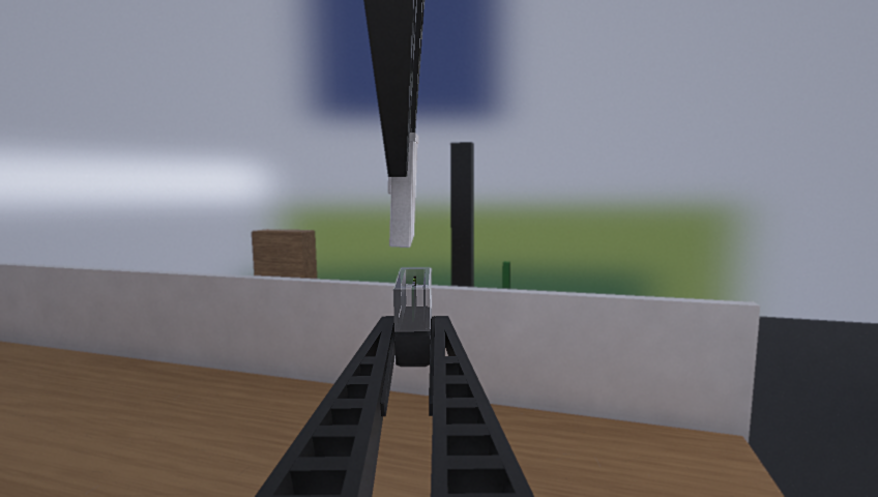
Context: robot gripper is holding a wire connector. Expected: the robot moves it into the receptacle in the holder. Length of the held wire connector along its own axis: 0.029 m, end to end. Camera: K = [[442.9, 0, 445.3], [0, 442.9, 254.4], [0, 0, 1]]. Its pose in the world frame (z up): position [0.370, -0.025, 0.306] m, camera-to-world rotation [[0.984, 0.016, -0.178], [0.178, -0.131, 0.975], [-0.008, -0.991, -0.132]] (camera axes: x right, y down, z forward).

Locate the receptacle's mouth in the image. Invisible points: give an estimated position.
x=413, y=276
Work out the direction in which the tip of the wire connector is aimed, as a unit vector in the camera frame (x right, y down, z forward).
[-0.06, 0.98, 0.21]
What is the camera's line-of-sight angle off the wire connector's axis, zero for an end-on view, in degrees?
79 degrees
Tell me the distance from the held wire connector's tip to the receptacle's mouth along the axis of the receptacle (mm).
11.6 mm
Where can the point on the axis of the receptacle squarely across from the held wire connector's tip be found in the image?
x=412, y=238
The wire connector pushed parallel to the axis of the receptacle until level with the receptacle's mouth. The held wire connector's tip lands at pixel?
x=403, y=280
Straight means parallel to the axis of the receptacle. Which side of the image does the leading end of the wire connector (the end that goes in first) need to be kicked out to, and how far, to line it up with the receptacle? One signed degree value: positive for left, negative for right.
-3°
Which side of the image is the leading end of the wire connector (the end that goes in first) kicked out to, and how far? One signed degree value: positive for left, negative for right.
3°
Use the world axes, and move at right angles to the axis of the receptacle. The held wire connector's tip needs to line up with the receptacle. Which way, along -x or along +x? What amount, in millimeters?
+x, 1.8 mm
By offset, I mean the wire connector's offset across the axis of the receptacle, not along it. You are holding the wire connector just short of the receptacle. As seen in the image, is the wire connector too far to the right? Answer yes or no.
No
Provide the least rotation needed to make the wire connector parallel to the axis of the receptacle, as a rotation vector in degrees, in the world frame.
[1, -3, 0]
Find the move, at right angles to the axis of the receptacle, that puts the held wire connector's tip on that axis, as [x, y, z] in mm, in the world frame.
[1.8, 4.6, 0.4]
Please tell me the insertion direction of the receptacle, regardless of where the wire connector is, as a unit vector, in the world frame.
[-0.02, 0.09, -1.00]
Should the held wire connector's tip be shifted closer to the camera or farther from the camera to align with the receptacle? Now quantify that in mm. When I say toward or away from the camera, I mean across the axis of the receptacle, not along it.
Farther, 4.0 mm
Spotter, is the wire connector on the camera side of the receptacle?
Yes
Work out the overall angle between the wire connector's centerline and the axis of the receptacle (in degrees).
4 degrees
